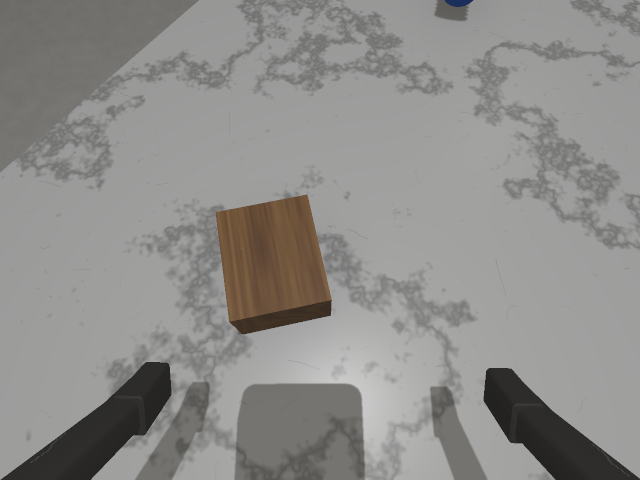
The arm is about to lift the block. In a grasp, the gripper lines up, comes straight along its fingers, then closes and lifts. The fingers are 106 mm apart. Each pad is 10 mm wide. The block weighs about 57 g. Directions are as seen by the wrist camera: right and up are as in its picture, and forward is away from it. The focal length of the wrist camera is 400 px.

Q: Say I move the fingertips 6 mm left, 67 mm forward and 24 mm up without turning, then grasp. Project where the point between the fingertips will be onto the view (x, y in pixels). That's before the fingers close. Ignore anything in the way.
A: [312, 288]

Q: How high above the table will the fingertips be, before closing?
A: 23 mm

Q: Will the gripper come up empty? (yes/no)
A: no
